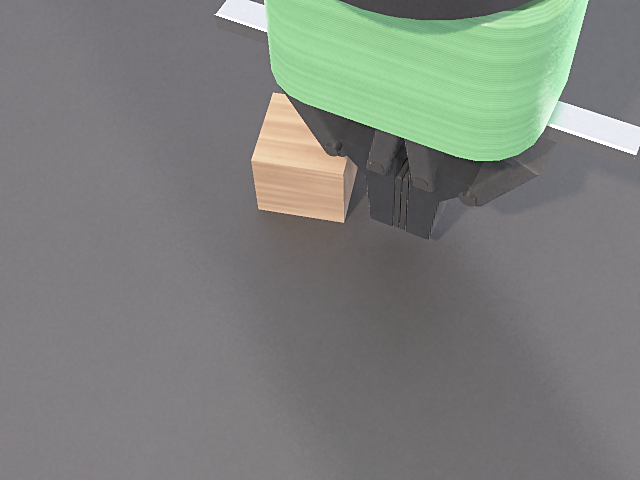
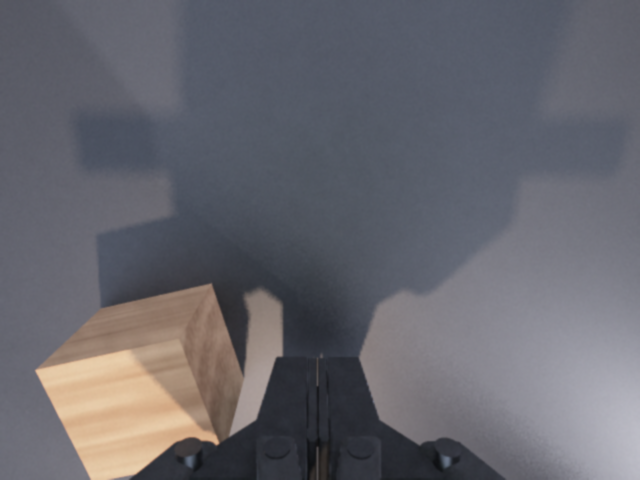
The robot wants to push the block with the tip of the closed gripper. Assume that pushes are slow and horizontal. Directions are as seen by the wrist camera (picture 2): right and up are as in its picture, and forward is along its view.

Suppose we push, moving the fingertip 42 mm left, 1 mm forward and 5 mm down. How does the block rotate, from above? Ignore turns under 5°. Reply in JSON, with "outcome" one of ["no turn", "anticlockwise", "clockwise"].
{"outcome": "clockwise"}
